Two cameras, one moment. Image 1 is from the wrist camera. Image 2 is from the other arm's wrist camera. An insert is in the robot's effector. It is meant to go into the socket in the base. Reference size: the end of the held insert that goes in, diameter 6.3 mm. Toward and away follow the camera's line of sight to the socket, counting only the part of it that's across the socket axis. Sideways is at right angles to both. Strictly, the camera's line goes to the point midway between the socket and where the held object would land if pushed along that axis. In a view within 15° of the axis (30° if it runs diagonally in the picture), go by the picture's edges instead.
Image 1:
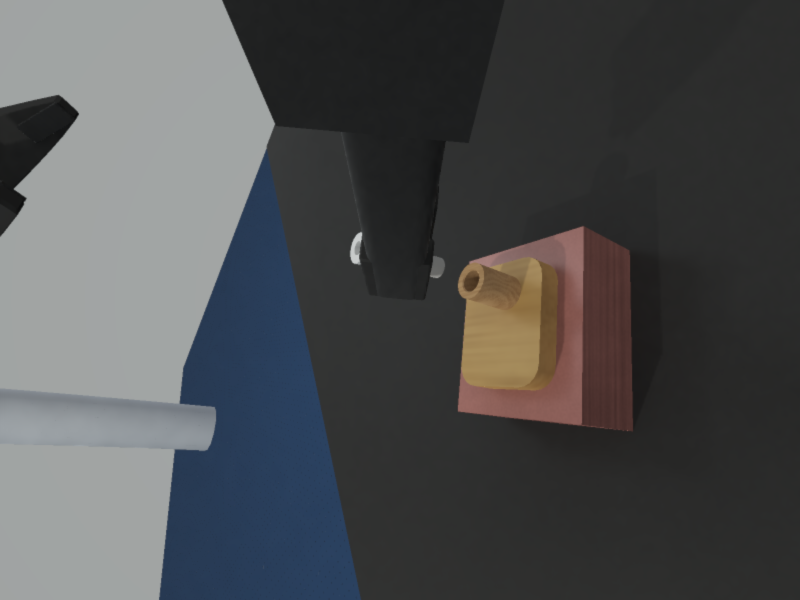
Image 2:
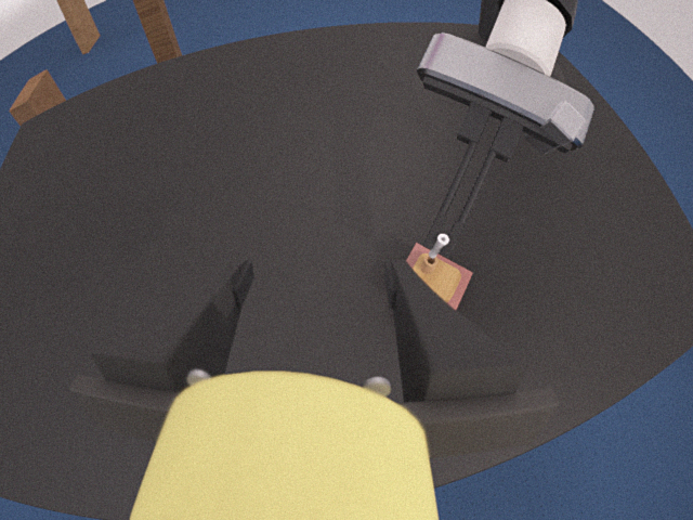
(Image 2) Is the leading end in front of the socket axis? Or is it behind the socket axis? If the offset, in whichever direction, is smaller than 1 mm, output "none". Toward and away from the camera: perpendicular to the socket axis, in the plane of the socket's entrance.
In front
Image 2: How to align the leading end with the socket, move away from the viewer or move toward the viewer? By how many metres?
0.0017 m away
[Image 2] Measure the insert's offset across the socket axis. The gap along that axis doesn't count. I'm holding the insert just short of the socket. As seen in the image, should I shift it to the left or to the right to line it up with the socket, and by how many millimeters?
To the right, 1.3 mm
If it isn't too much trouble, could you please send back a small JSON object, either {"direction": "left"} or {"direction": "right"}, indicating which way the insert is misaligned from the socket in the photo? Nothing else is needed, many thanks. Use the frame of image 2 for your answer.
{"direction": "left"}
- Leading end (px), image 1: [438, 267]
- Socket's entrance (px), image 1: [470, 280]
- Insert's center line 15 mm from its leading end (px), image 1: [397, 257]
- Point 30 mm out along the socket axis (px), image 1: [391, 253]
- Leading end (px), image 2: [432, 254]
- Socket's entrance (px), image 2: [431, 260]
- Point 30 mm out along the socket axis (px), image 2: [440, 242]
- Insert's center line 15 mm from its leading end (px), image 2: [438, 246]
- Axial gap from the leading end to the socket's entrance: 0.0119 m
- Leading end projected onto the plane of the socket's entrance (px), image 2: [429, 261]
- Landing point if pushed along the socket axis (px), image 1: [467, 277]
